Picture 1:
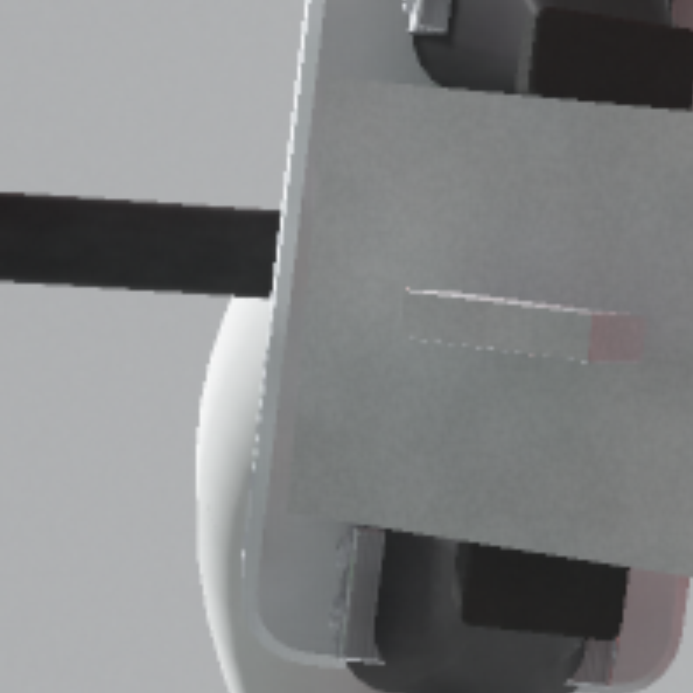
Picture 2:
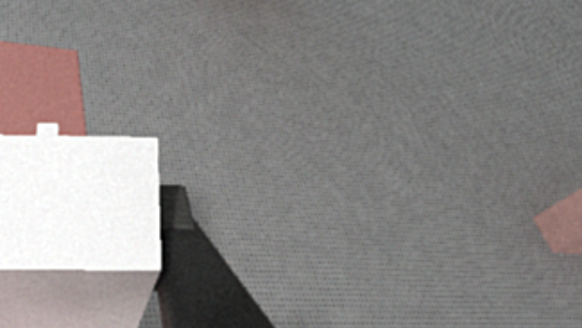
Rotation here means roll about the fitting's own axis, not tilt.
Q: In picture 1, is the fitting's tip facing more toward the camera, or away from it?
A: Toward

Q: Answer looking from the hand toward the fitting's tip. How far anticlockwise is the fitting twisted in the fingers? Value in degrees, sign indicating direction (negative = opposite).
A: -2

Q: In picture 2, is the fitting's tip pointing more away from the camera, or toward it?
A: Away

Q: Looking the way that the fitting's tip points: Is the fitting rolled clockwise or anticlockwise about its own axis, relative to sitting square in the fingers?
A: Clockwise
